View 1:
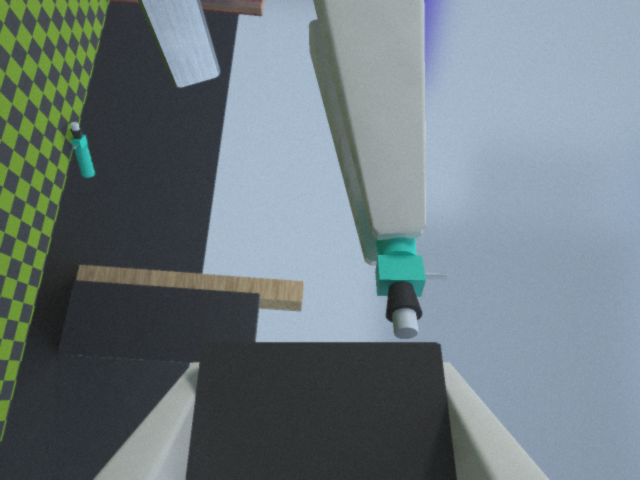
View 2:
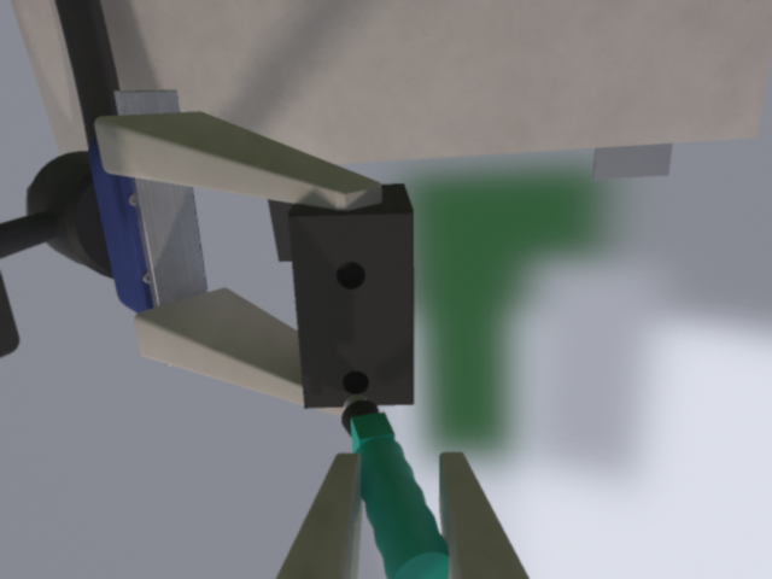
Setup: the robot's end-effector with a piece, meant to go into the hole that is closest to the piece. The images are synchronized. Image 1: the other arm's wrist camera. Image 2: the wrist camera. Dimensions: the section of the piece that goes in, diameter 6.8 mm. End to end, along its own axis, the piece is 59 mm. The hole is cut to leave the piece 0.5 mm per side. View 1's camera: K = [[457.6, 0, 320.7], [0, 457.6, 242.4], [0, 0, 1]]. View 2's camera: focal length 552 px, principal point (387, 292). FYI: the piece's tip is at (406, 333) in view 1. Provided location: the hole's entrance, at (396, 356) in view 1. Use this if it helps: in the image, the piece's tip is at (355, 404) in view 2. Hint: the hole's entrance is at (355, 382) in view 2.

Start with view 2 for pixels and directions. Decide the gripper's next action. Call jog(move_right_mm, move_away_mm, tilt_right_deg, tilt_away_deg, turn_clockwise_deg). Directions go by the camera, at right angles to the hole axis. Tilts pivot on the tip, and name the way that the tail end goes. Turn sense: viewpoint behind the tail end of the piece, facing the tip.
jog(-0.3, -3.3, -13, 0, 0)
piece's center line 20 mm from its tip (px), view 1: (399, 276)
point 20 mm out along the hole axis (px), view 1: (391, 288)
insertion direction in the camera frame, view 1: [0.00, 0.89, -0.46]
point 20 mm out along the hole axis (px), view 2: (354, 422)
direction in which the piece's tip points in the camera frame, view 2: [-0.26, -0.35, 0.90]
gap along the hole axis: 6.4 mm
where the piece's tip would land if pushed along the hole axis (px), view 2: (356, 392)
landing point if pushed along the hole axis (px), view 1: (408, 356)

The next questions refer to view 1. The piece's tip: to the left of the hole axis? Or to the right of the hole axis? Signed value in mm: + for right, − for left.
3.2

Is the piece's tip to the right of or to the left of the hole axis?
right
